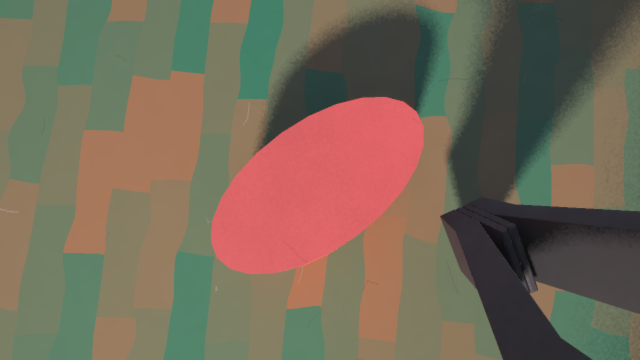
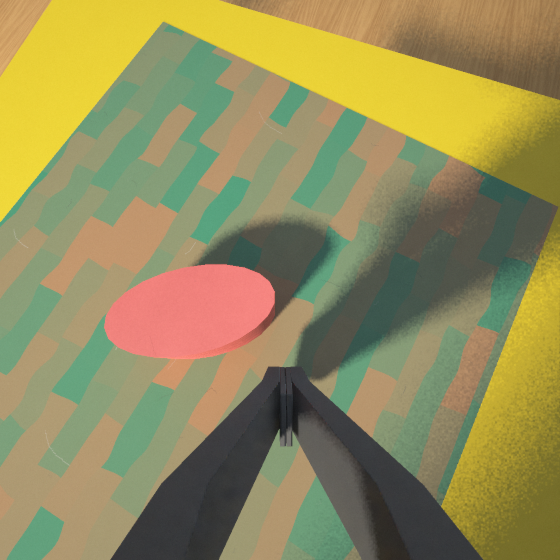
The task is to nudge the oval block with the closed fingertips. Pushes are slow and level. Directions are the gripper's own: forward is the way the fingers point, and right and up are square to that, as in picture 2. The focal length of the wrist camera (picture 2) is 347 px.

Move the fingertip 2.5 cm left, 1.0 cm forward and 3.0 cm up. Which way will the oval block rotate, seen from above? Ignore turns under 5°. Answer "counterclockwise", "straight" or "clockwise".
counterclockwise
